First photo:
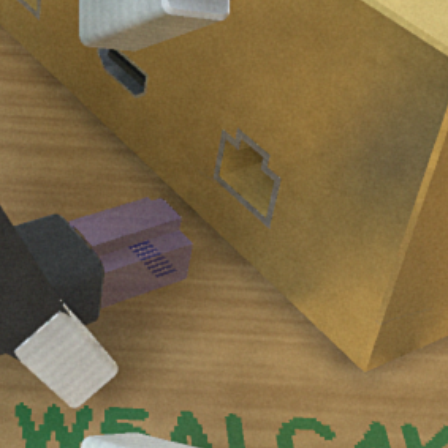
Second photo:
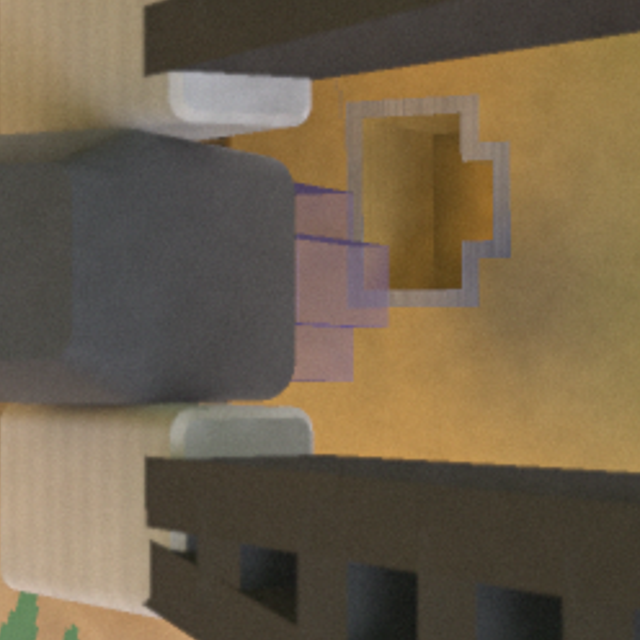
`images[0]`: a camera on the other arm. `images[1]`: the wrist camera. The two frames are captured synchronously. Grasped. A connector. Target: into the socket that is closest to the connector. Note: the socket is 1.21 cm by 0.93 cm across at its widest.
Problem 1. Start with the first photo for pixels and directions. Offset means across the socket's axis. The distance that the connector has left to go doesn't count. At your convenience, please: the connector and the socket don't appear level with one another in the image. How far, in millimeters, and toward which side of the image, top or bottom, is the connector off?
Toward the bottom, 4.7 mm

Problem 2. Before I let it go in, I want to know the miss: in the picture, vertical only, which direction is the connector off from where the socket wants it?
Down

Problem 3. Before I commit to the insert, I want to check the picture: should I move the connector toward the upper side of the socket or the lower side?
Move it toward the upper side in the picture.

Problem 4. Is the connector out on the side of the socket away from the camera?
No
